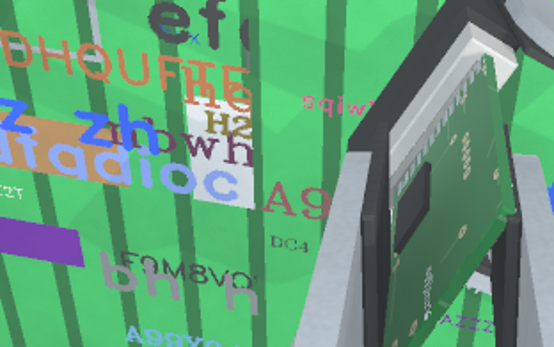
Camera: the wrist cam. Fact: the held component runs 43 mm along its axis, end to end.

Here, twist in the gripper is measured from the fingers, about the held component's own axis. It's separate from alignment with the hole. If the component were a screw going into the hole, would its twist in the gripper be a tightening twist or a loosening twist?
It would be a tightening twist of 30 degrees.
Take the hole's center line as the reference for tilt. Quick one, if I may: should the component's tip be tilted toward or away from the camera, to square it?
Toward
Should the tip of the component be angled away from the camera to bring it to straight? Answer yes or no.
no
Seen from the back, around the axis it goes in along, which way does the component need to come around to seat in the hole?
Clockwise
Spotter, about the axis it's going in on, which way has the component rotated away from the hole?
Counterclockwise
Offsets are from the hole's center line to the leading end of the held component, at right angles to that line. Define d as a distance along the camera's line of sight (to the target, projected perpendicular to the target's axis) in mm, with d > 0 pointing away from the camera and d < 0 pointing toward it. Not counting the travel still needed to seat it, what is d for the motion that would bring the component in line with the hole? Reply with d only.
2.1
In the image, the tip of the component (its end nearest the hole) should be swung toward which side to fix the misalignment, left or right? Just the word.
left
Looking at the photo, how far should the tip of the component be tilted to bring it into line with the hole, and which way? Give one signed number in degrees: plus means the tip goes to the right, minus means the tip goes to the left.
-3°
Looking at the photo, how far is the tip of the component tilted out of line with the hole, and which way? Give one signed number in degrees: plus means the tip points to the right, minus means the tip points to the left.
3°
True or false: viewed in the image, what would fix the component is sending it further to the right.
False
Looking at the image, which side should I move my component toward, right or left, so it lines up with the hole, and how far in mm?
Left, 1.7 mm
